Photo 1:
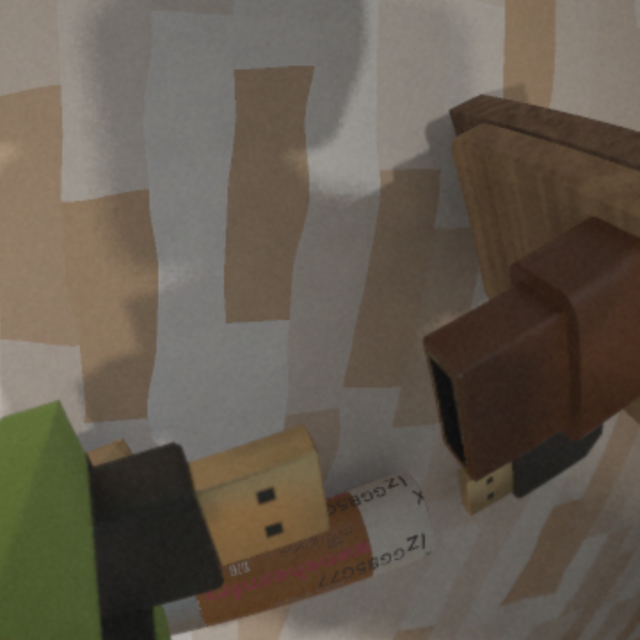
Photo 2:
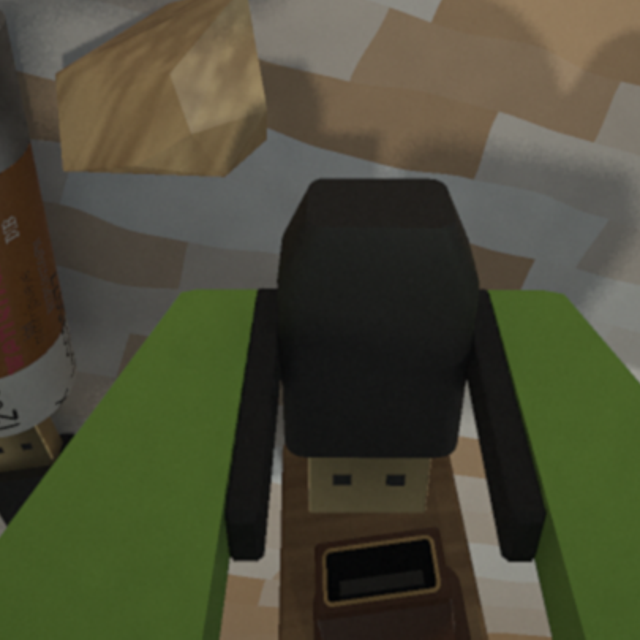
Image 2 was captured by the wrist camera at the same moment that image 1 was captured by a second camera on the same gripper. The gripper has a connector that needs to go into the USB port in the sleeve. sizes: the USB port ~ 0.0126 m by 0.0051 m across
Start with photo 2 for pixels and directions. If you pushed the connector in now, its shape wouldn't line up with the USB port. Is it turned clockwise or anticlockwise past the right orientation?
It's turned clockwise past it.
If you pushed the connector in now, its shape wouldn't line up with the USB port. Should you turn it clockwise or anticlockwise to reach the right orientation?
Turn it anticlockwise.
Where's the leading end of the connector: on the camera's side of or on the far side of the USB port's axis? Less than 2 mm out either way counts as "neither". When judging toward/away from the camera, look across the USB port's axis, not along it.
neither
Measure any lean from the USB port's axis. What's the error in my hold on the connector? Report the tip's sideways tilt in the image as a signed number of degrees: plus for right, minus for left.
-8°
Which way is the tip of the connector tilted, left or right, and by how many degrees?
Left, 8 degrees
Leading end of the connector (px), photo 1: x=318, y=478
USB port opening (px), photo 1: x=449, y=413
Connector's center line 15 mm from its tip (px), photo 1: x=175, y=525
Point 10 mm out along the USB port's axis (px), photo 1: x=364, y=458
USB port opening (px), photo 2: x=380, y=569
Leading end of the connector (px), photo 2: x=366, y=491
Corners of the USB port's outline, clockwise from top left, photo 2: x=325, y=552, x=429, y=538, x=438, y=587, x=327, y=603
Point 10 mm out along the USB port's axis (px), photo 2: x=371, y=520
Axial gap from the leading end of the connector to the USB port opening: 15.0 mm
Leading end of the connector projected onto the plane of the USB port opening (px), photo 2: x=380, y=568
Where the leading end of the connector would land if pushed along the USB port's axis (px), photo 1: x=448, y=412
